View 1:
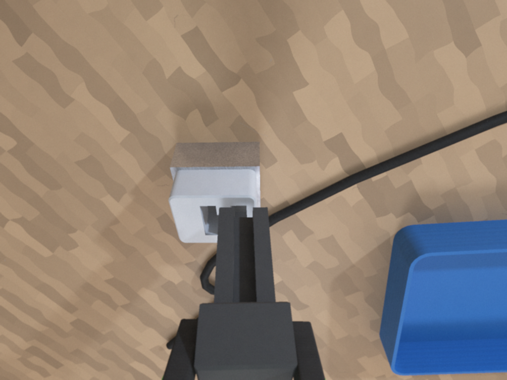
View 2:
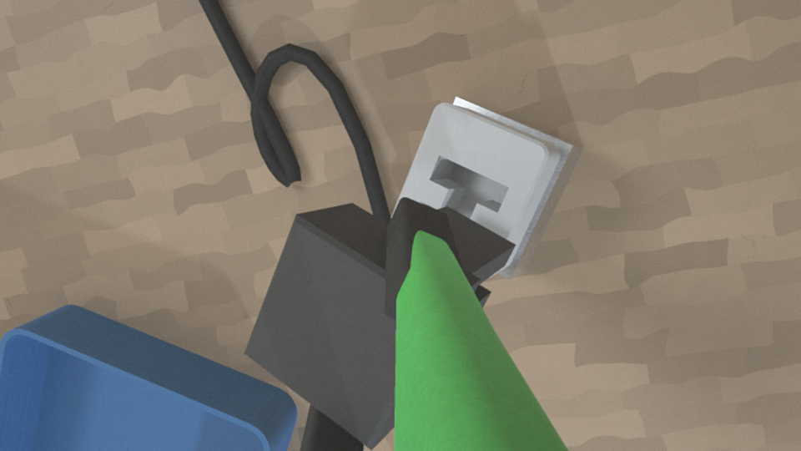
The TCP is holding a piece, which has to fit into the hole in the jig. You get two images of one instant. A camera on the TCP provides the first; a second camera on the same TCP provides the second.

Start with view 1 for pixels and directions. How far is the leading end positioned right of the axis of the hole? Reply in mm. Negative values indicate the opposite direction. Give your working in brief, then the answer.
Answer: Leading end at (243, 223), hole at (224, 221)
Gap along the axis ≈ 10.8 mm
Pushed straight in, it lands at (243, 207)
Its miss has a component of 18.0 px right
Scale that way ≈ 1.89 px/mm
Offset = 18.0 / 1.89 = 9.5 mm
Answer: 9.5

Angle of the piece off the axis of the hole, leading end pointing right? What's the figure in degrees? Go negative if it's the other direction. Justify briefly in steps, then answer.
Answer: Leading end at (243, 223)
50 mm back along its center line: (244, 321)
If it were straight, that would be at (239, 321)
The difference has a component of 5.6 px right
At about 2.57 px/mm, that's 5.6 / 2.57 = 2.2 mm
Its back end leans asin(2.2 / 50) = 3° that way, so its leading end points left
Answer: -3

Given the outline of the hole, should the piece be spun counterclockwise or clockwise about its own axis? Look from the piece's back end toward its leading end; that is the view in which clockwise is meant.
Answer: counterclockwise

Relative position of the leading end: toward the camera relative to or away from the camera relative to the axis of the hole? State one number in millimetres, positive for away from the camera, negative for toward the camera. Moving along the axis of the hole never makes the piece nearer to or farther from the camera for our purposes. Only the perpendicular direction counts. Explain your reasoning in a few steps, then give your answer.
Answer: View 1: leading end at (243, 223), hole at (224, 221)
View 2: leading end at (464, 258), hole at (458, 206)
Let g be the gap along the axis, d the offset away from view 1's camera, and s the offset to the right in view 1
s ≈ 9.5 mm
In view 1 it looks 0.2 mm out along the axis: 0.76 g + 0.65 d - 0.02 s = 0.2
In view 2 it looks 15.2 mm across the axis (down is positive): -0.68 d + 0.73 s = 15.2
Solving: g = 10.9 mm, d = -12.2 mm
Answer: -12.2

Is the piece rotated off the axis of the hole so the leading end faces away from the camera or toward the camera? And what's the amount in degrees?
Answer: 0 degrees

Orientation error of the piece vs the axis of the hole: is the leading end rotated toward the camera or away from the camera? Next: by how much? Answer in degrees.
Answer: 0 degrees
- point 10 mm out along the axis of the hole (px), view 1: (223, 235)
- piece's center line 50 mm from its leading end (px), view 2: (386, 302)
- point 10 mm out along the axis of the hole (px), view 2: (446, 209)
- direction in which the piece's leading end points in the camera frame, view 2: [0.43, -0.14, 0.89]
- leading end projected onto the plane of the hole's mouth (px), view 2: (475, 253)

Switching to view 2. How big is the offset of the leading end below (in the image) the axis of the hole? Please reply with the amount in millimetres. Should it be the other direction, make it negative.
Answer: 15.4

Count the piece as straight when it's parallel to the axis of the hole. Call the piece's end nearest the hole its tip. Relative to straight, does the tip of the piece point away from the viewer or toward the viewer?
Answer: toward

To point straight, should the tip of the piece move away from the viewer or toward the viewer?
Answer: away

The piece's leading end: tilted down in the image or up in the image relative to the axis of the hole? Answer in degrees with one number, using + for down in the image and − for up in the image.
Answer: -2

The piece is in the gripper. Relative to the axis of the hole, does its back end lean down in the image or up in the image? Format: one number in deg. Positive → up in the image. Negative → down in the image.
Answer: -2
